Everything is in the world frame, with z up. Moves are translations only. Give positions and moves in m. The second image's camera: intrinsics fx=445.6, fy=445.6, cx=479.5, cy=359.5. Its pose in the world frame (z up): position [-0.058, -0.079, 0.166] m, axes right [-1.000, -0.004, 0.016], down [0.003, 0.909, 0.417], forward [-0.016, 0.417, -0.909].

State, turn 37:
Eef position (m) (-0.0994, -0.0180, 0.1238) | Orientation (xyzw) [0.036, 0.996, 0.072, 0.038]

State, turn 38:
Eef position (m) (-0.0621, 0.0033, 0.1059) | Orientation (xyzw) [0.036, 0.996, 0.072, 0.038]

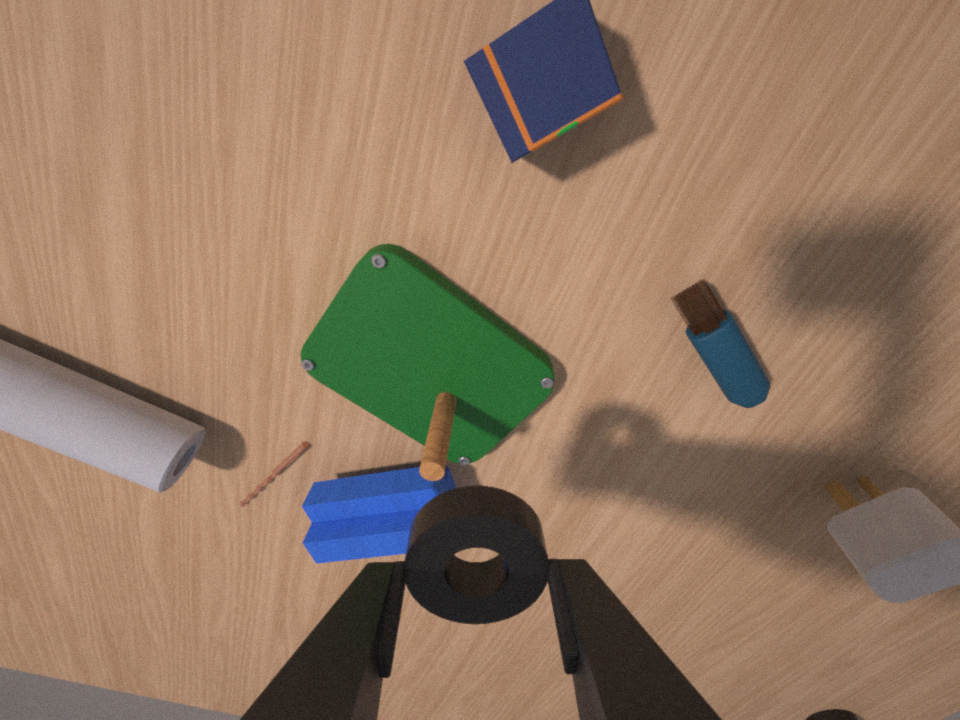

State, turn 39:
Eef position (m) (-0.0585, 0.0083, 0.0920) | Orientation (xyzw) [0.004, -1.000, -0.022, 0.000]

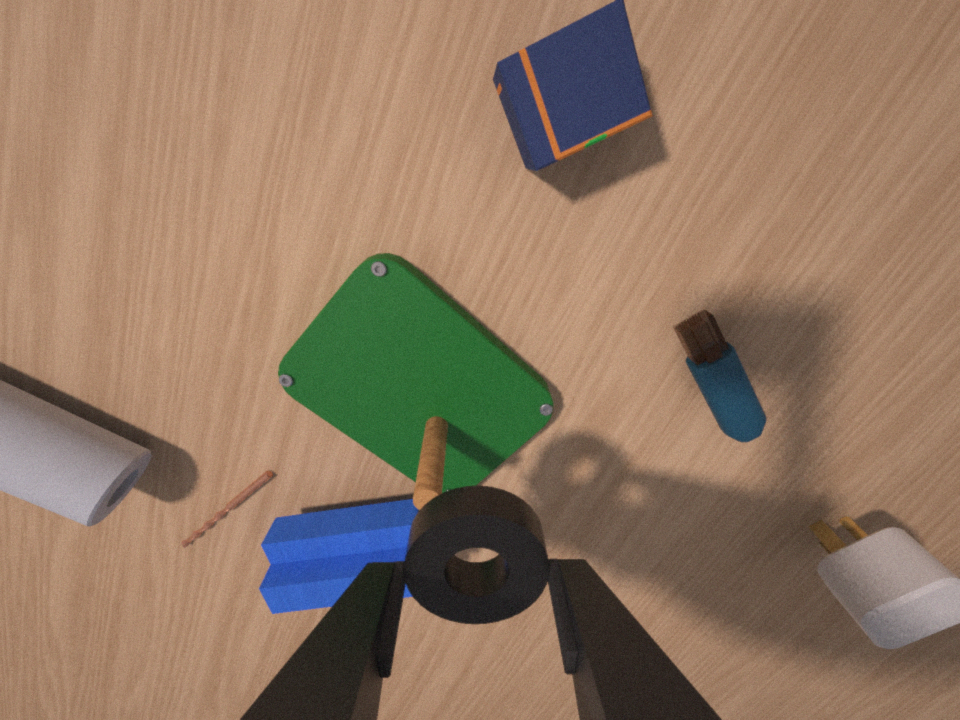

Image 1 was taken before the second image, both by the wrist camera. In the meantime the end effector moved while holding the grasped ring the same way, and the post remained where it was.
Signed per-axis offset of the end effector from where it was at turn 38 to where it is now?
(0.0036, 0.0050, -0.0139)

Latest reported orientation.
[0.004, -1.000, -0.022, 0.000]

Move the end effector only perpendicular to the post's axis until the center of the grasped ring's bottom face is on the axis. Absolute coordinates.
(-0.0444, 0.0130, 0.0920)

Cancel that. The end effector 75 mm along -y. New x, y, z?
(-0.0585, -0.0667, 0.0920)
